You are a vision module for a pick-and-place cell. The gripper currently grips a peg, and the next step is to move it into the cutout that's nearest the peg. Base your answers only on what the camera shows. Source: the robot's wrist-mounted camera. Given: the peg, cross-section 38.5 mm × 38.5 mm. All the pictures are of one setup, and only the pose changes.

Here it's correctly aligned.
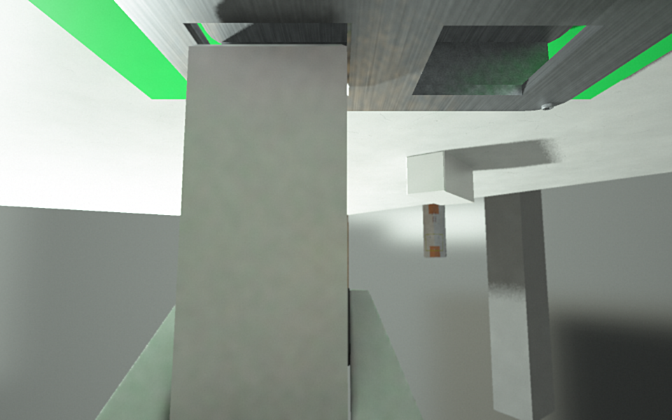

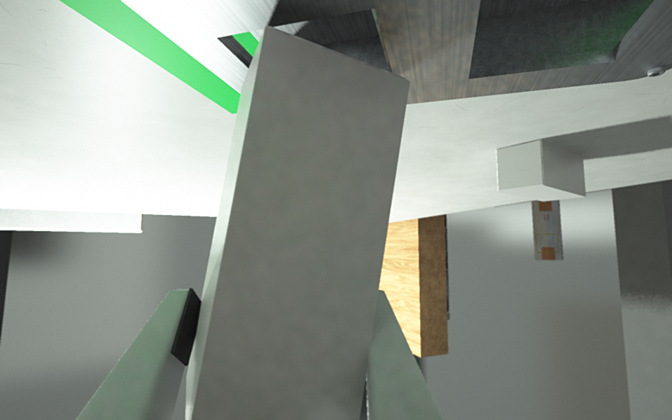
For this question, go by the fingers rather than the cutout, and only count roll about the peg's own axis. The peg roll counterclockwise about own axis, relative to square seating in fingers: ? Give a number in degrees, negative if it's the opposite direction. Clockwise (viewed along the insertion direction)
-23
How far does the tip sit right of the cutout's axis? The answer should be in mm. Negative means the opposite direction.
-0.1
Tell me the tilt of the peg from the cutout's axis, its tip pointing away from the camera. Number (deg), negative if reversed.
-2
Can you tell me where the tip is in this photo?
x=318, y=80

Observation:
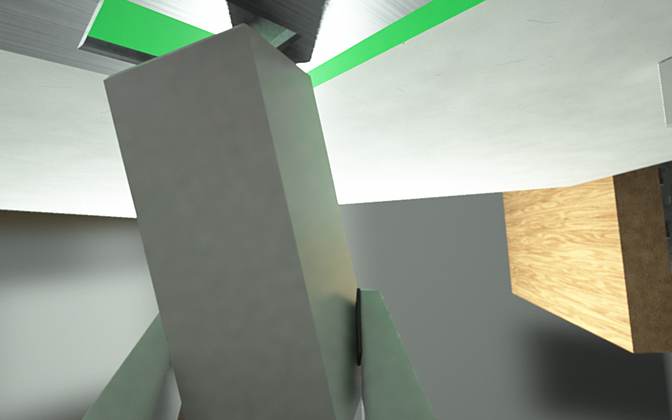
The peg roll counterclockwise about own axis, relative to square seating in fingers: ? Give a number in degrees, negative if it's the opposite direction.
15
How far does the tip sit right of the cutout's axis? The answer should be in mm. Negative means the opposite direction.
7.1
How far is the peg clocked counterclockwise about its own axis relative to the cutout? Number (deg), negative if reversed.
-28
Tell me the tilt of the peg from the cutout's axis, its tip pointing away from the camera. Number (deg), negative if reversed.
-3
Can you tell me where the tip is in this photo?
x=220, y=73

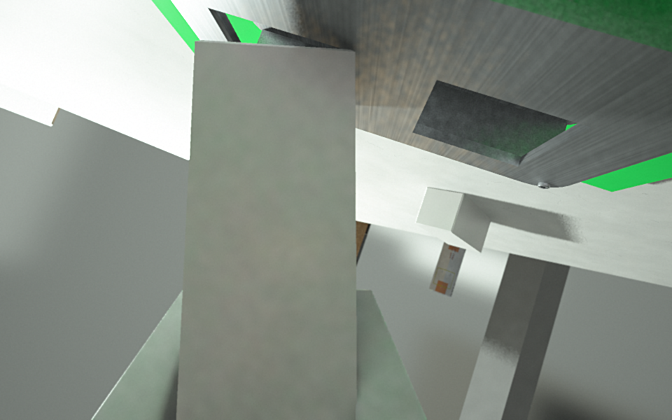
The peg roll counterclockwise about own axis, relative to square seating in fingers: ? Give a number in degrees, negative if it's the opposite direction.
-7
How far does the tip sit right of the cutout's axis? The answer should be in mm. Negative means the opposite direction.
-2.1
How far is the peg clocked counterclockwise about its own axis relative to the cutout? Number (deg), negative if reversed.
-9
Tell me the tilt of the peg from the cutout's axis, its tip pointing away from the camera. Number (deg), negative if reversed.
6
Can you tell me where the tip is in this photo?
x=281, y=79

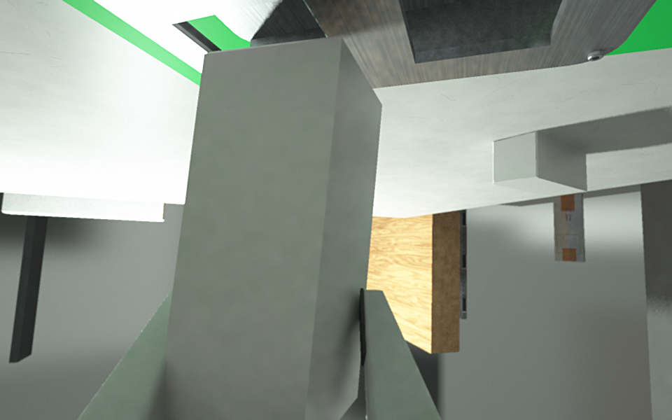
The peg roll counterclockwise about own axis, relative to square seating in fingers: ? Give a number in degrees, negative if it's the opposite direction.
20
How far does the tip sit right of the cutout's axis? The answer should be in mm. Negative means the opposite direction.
10.1
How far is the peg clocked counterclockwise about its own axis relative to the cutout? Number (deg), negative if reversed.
1
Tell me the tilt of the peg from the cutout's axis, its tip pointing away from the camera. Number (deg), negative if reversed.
-1
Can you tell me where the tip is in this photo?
x=303, y=78

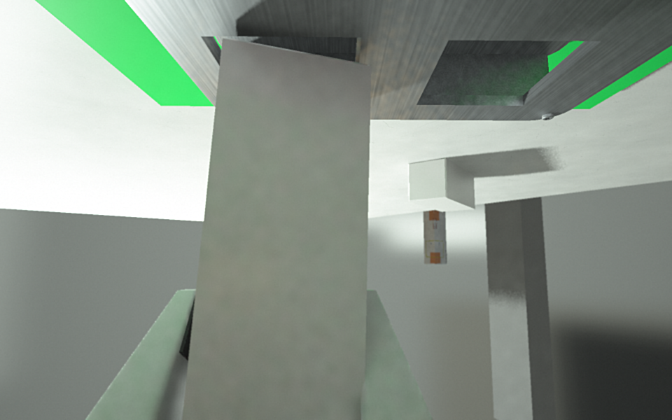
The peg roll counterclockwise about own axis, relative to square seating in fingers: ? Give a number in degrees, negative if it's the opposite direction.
-15
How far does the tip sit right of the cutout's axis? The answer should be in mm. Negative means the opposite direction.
0.0
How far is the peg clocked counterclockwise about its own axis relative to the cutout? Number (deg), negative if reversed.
-15
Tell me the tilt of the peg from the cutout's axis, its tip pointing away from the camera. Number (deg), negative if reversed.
3
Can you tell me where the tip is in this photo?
x=291, y=86

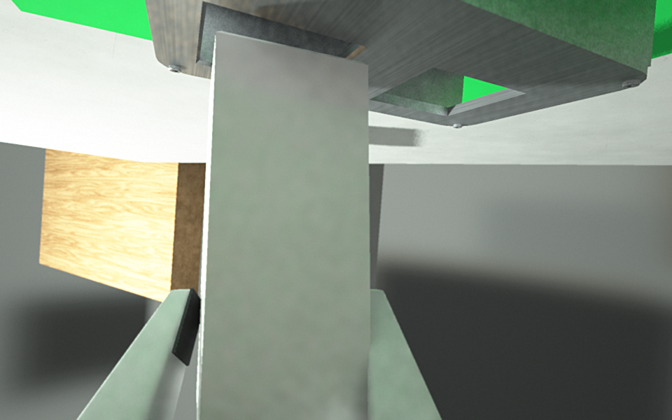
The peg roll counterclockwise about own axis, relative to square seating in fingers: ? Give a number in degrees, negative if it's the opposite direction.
-22
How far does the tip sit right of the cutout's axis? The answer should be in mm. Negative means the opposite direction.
2.7
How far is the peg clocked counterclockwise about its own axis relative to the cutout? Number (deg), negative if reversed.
2
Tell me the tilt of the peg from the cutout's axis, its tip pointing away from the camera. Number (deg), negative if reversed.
8
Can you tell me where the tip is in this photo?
x=280, y=79

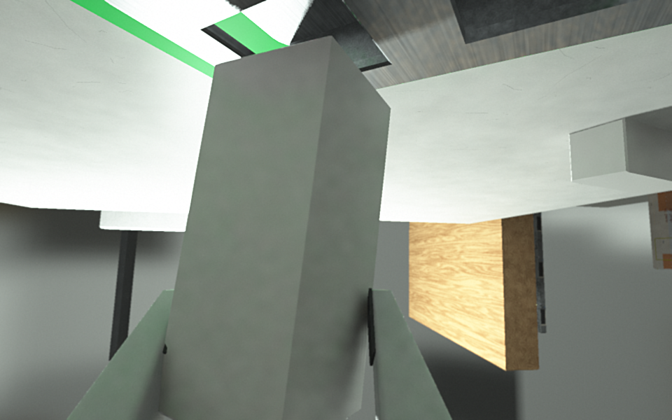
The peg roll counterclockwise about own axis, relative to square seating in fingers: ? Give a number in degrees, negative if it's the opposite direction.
29
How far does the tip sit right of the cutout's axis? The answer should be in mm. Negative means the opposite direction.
2.3
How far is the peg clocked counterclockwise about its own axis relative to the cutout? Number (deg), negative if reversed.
-1
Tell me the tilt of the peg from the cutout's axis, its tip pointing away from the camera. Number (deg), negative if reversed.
1
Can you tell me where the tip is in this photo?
x=309, y=84
